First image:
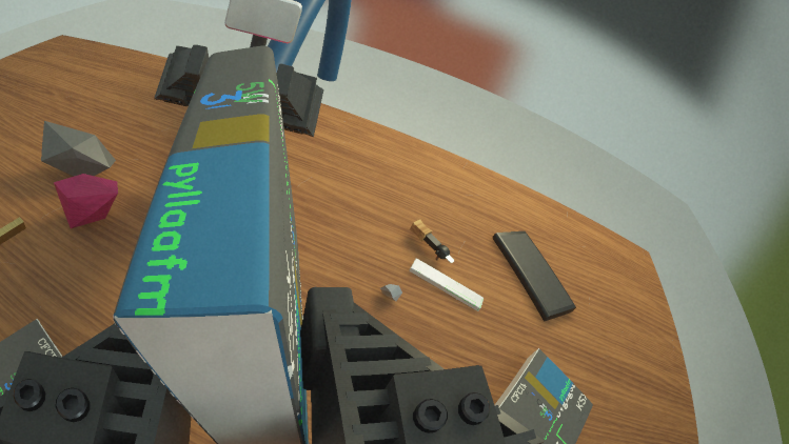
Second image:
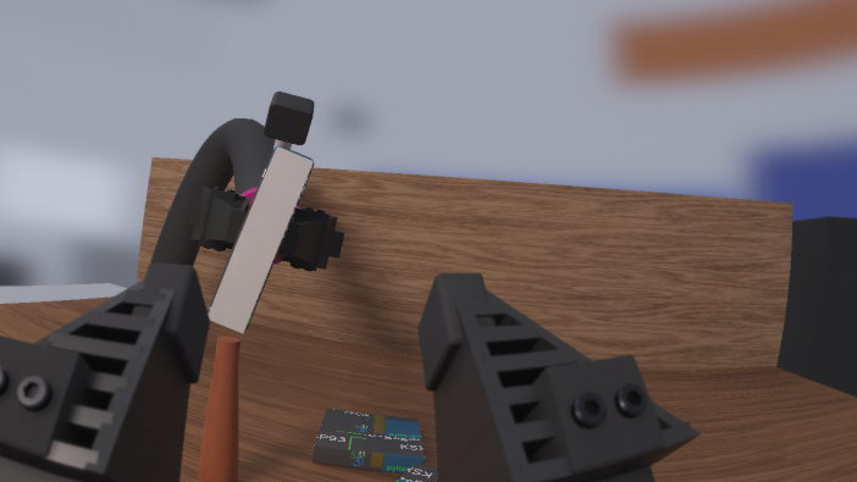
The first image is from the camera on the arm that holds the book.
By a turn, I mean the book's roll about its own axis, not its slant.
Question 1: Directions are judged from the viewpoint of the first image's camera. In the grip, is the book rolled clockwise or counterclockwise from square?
counterclockwise
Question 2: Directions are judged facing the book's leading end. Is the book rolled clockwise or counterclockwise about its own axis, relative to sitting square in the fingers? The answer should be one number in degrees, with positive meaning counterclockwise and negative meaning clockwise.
-10
